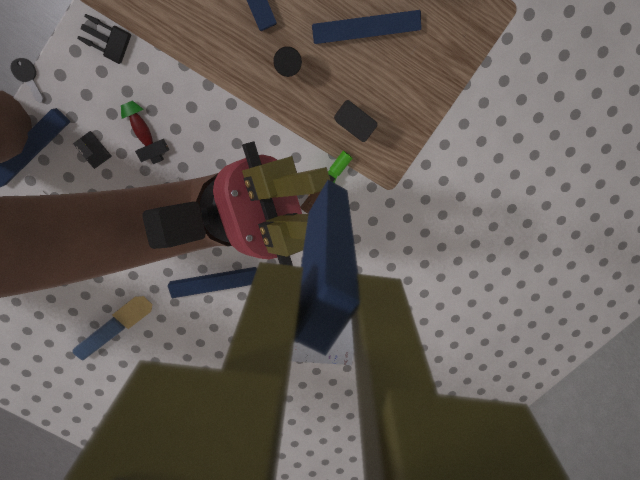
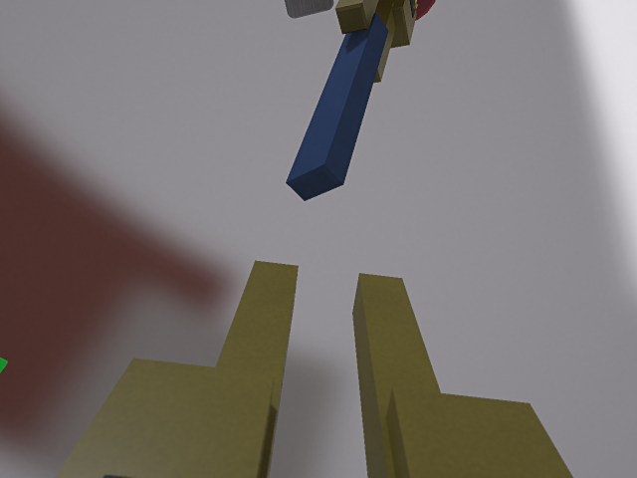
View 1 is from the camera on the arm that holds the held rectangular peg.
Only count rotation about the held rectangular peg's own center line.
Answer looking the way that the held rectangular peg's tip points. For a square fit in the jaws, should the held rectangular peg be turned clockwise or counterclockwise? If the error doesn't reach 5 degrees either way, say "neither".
counterclockwise

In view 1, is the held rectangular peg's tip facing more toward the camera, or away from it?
away

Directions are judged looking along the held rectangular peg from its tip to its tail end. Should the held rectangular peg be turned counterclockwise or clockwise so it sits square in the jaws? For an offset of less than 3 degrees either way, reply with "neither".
clockwise

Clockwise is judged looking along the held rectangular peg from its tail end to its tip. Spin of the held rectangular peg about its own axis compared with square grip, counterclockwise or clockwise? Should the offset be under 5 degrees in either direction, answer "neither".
clockwise
